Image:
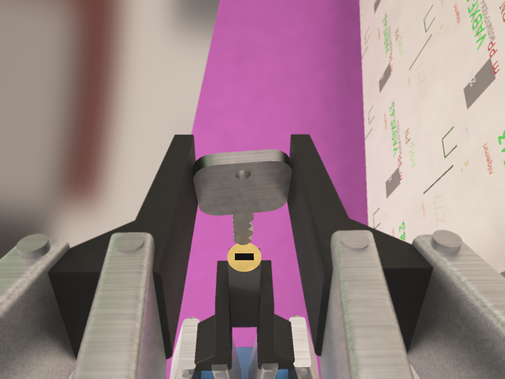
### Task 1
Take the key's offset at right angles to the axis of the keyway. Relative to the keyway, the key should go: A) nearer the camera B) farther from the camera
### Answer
B
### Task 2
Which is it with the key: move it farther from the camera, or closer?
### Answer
Move it farther from the camera, 2 mm.
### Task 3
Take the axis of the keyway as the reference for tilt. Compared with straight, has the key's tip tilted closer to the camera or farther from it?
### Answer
Farther from the camera.
